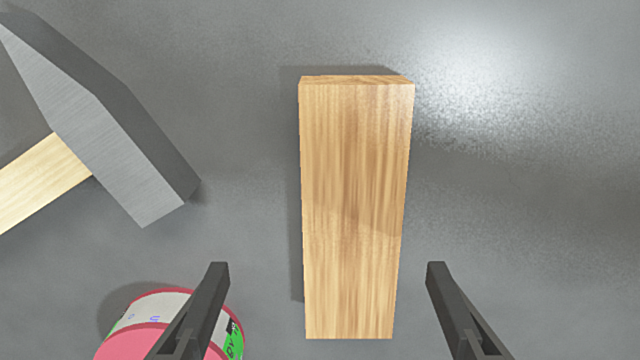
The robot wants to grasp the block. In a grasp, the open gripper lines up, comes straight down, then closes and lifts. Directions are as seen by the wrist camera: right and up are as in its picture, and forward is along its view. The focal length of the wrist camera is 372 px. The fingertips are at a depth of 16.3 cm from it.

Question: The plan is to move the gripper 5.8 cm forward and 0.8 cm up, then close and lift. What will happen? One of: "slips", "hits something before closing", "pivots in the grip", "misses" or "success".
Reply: success
